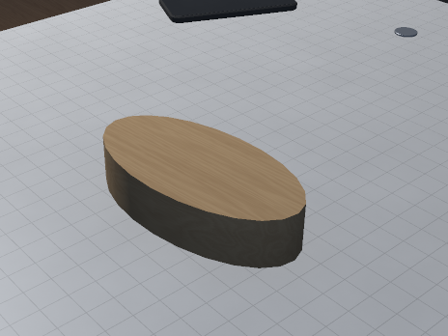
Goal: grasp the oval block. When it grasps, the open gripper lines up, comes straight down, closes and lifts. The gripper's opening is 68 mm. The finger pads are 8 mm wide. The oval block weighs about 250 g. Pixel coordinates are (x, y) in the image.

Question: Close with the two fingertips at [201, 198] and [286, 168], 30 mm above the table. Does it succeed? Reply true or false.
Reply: false
